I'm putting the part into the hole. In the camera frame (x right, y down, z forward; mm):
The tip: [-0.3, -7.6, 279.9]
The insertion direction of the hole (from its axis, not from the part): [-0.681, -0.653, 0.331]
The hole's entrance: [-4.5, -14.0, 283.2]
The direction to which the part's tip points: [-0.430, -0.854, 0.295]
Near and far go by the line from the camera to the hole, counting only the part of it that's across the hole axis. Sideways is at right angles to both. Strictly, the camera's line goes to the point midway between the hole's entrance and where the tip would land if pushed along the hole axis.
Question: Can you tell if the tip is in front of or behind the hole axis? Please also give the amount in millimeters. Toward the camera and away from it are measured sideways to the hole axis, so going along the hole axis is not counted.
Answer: 1 mm in front
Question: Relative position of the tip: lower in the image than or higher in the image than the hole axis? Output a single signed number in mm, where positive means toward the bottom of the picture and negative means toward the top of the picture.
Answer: 2
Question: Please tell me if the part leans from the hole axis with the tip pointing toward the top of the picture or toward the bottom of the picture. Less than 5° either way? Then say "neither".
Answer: up
